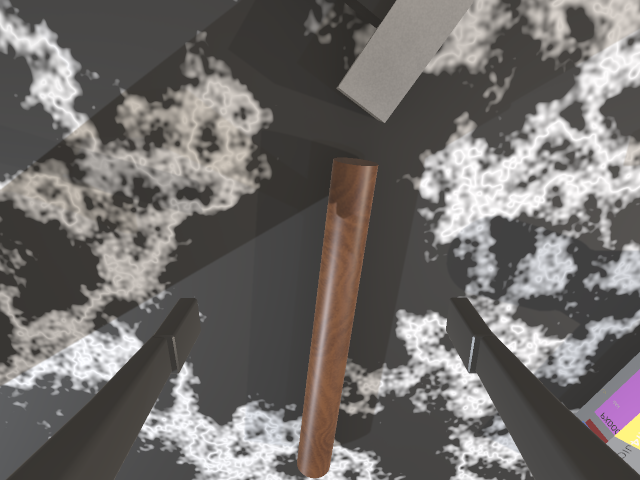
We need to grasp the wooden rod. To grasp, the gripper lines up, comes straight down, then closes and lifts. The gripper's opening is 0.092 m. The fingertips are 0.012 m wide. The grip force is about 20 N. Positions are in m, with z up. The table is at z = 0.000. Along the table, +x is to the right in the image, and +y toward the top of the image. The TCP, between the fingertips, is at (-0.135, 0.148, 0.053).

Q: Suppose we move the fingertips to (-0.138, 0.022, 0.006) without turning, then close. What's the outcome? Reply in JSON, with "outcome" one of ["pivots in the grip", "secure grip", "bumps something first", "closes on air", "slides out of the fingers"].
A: {"outcome": "secure grip"}

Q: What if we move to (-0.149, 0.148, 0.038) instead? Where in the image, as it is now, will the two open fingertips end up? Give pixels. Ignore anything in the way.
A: (176, 295) and (401, 294)
